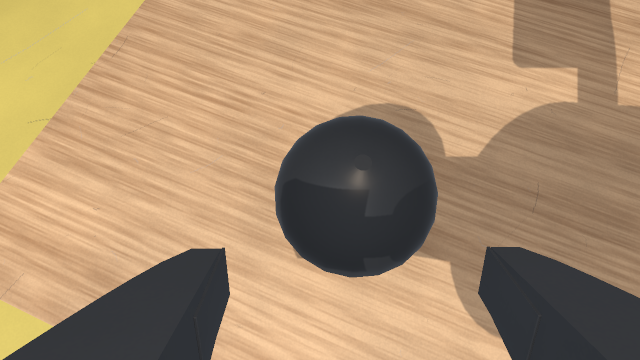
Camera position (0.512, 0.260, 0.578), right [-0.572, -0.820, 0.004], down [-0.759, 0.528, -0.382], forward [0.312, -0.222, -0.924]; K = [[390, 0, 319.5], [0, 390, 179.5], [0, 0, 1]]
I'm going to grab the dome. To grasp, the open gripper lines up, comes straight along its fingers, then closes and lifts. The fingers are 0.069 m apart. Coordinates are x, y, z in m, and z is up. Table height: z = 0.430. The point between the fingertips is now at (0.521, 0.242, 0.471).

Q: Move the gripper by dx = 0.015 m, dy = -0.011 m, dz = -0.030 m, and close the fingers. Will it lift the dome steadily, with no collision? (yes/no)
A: no

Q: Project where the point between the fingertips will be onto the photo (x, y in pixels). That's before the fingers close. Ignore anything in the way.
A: (348, 233)

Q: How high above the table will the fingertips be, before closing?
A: 0.012 m

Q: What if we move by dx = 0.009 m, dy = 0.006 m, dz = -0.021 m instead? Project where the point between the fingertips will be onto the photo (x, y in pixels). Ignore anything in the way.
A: (318, 268)

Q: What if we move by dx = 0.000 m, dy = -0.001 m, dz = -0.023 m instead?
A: (351, 280)
